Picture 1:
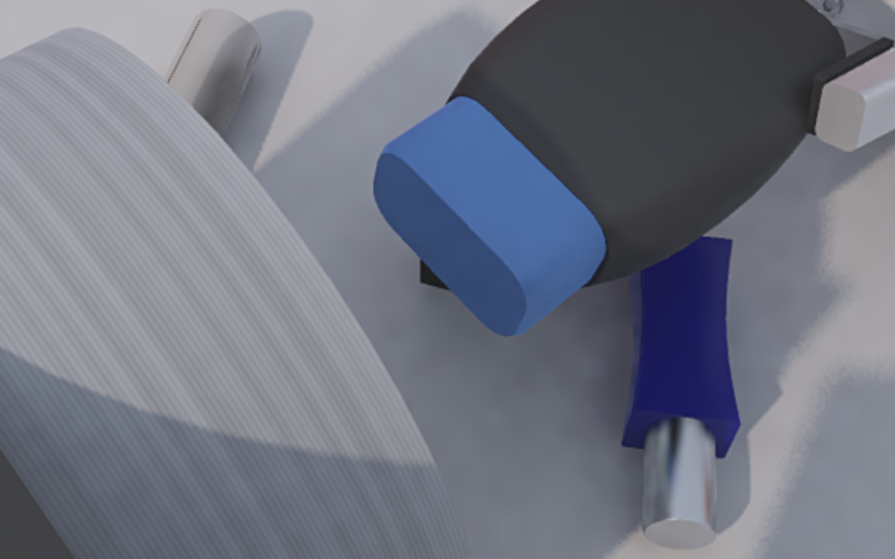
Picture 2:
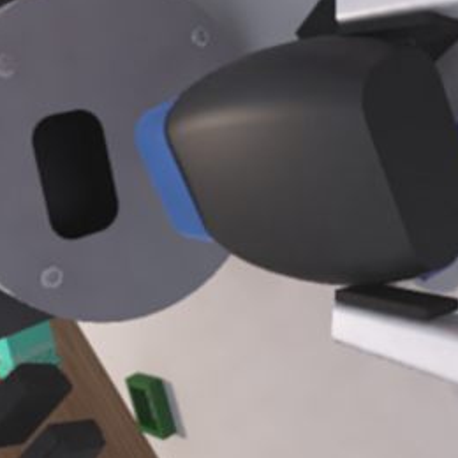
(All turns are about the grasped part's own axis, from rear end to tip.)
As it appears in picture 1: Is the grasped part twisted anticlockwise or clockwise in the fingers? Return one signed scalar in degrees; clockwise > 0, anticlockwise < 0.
+26
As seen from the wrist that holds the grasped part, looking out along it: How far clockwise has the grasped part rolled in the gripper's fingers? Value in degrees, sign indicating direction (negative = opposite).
-26
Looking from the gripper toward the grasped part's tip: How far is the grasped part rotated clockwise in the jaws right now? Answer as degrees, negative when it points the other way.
-26
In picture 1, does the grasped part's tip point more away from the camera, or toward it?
Toward
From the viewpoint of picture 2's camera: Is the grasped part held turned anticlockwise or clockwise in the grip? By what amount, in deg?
Anticlockwise, 26°
